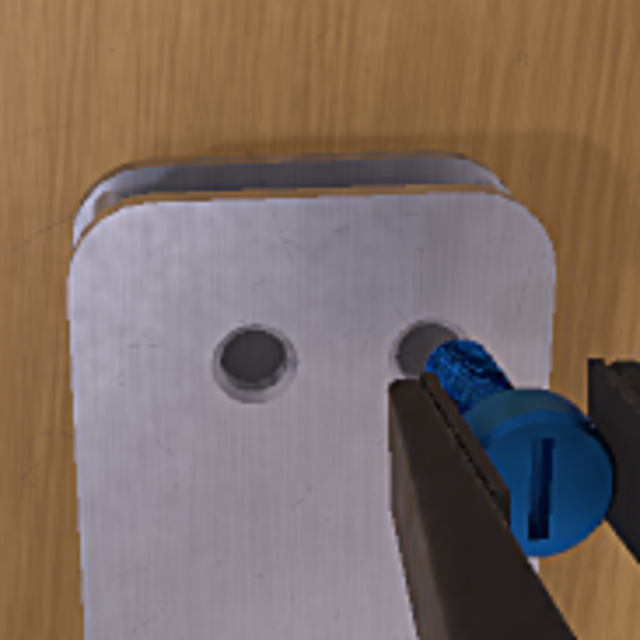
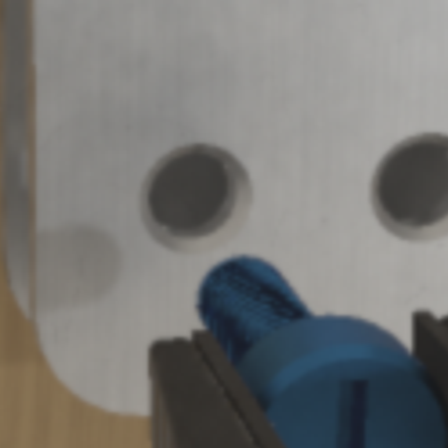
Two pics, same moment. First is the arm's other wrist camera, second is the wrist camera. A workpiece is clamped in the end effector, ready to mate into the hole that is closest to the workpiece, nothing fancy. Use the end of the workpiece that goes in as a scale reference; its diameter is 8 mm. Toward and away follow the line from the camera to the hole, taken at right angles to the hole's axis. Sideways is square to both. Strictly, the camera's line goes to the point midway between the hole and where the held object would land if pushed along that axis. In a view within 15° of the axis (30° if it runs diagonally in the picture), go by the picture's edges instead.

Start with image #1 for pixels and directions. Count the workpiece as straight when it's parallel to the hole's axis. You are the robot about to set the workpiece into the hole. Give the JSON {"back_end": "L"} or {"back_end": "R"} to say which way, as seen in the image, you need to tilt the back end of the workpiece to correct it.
{"back_end": "L"}

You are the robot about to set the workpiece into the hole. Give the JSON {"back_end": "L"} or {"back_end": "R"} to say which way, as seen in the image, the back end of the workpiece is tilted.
{"back_end": "R"}

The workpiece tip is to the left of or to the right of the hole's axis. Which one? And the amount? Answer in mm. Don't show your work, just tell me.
2 mm right

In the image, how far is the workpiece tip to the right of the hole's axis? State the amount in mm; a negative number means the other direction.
2

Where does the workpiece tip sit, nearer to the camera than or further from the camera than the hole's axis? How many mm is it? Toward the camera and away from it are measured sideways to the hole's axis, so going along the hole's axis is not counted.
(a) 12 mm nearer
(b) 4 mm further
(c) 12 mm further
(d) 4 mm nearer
d

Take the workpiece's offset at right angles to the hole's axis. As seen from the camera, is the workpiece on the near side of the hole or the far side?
near
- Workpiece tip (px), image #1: [457, 369]
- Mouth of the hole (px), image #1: [431, 358]
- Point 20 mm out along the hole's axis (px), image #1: [467, 424]
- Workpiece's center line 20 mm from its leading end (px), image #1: [506, 440]
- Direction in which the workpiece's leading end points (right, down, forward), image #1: [-0.06, -0.29, 0.96]
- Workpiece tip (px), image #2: [240, 296]
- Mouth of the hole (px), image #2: [195, 199]
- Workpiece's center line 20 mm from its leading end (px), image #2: [304, 385]
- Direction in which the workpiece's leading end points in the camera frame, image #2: [-0.06, -0.29, 0.96]
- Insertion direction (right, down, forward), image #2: [-0.09, -0.26, 0.96]
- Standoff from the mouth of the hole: 15 mm
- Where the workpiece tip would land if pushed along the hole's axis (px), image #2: [196, 246]
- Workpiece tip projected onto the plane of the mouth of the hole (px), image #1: [431, 324]
